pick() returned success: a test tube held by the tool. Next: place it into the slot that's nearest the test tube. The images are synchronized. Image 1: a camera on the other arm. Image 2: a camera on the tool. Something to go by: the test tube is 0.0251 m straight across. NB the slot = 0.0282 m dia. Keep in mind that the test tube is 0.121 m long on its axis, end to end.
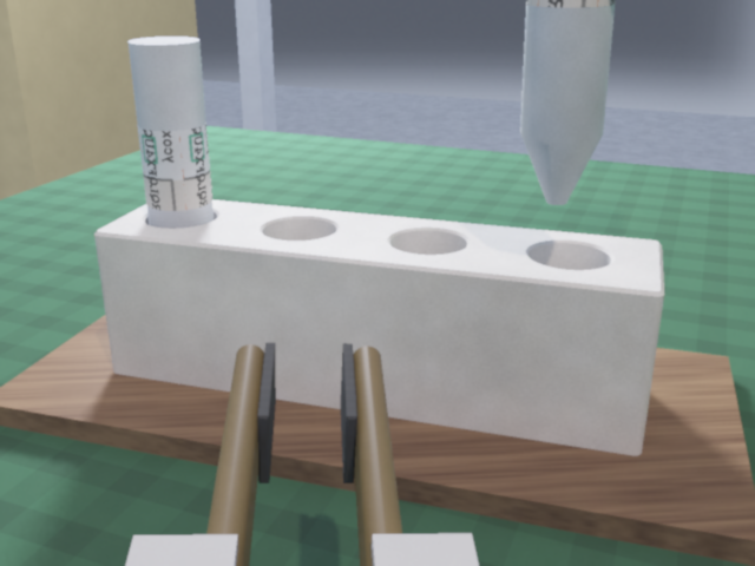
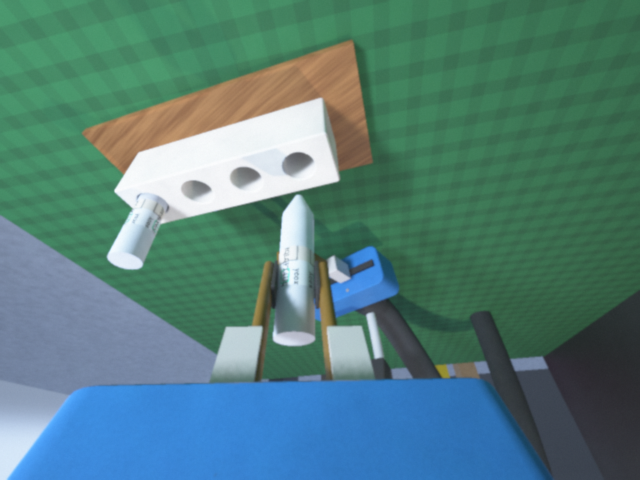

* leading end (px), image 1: (556,202)
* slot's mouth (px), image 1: (569,254)
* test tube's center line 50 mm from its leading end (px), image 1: (567,40)
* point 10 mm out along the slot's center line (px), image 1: (572,226)
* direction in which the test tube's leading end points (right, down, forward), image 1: [0.02, 0.92, 0.40]
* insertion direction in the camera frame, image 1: [0.00, 0.92, 0.38]
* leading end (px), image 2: (298,197)
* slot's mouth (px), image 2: (299,166)
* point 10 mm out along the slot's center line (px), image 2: (298,173)
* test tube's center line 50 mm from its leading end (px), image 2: (297,244)
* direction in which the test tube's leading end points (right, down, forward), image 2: [-0.02, -0.79, 0.61]
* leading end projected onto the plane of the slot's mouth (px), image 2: (299,180)
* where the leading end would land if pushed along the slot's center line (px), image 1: (551,267)
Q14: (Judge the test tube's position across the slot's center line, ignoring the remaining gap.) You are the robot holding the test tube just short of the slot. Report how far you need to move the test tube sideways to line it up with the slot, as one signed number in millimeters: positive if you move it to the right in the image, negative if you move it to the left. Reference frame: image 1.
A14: +6 mm
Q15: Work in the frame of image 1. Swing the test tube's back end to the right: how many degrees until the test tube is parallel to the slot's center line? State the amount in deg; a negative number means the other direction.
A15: +1
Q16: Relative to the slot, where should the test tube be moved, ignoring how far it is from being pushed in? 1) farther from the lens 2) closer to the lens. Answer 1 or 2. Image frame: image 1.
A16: 1
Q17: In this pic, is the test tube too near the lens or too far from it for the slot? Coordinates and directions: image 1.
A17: Too near
